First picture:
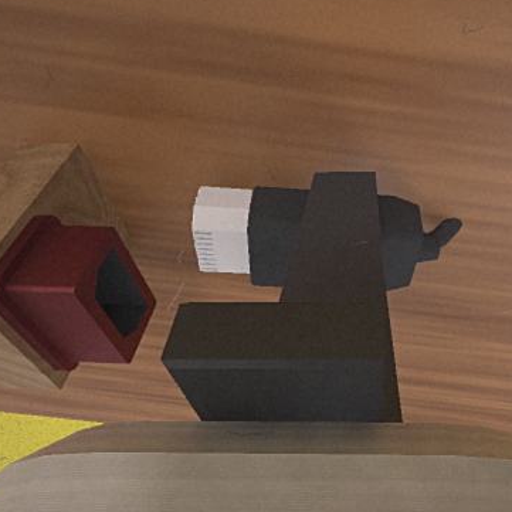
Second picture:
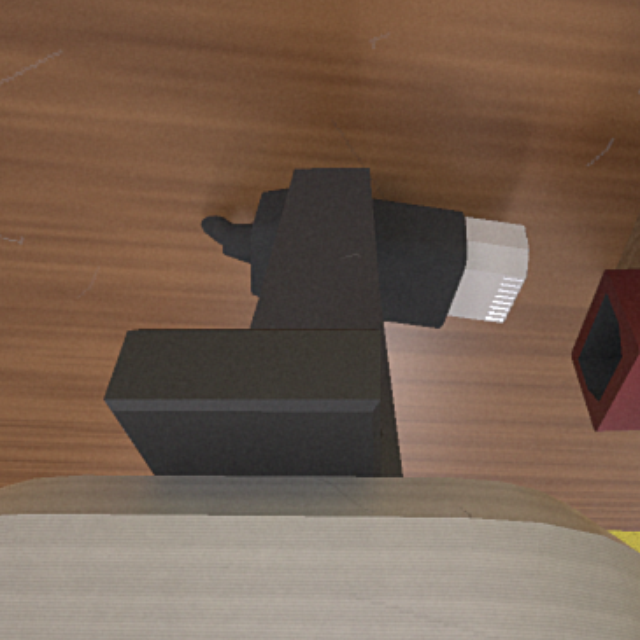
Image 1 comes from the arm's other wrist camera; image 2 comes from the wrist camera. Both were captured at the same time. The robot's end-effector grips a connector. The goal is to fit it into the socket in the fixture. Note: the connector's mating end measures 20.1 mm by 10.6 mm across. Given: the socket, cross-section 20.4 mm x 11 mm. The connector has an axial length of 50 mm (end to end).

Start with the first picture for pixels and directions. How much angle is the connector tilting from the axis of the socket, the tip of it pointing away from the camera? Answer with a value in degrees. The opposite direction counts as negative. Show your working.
If it were straight, the connector would be seen about 67° from end-on
It's seen about 78° from end-on
Its rear end leans 78 - 67 = 11° further from the camera, so its tip points nearer to the camera
Answer: -11
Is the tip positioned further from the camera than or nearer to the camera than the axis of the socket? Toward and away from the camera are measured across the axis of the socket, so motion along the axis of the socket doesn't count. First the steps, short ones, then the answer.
The first picture: tip at (200, 234), socket at (121, 297)
The second picture: tip at (512, 280), socket at (600, 353)
Let g be the gap along the axis, d the offset away from the first picture's camera, and s the offset downward in the first picture
s ≈ -14.4 mm
In the first picture it looks 15.0 mm out along the axis: 0.87 g + 0.5 d + 0.04 s = 15.0
In the second picture it looks -14.7 mm across the axis (down is positive): -0.95 d + 0.3 s = -14.7
Solving: g = 11.6 mm, d = 10.9 mm
Answer: further
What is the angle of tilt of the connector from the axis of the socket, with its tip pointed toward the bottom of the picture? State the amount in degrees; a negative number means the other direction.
-1
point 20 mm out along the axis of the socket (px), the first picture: (214, 300)
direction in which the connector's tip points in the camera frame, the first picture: [-0.99, -0.06, -0.12]
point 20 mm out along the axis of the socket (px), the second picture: (485, 357)
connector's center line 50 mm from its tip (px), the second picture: (258, 244)
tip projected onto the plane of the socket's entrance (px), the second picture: (571, 278)
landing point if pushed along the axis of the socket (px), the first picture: (151, 232)
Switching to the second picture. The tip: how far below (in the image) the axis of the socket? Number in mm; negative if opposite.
-14.0
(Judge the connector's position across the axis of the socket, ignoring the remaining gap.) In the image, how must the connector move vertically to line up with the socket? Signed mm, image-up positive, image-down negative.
-14.0 mm
